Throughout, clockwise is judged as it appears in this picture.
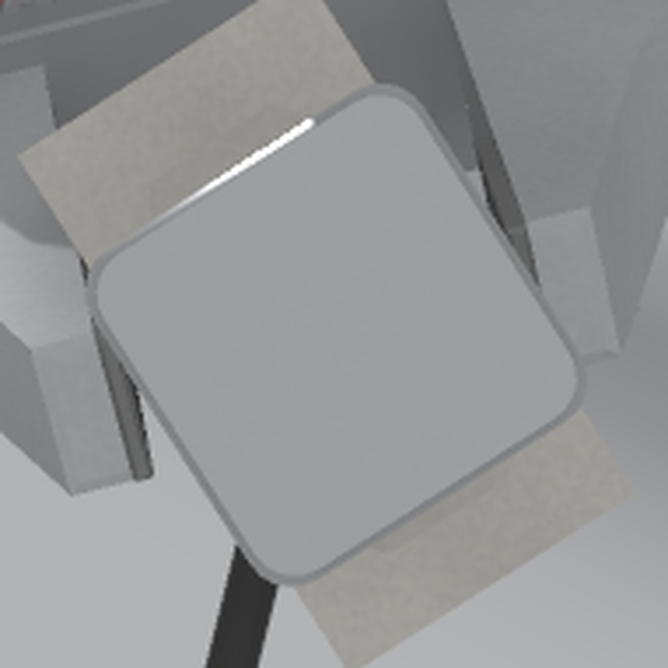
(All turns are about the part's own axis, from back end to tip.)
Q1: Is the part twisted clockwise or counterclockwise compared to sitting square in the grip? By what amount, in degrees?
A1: counterclockwise, 18 deg

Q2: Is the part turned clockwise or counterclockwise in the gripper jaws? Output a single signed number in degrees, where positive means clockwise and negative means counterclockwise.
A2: -18
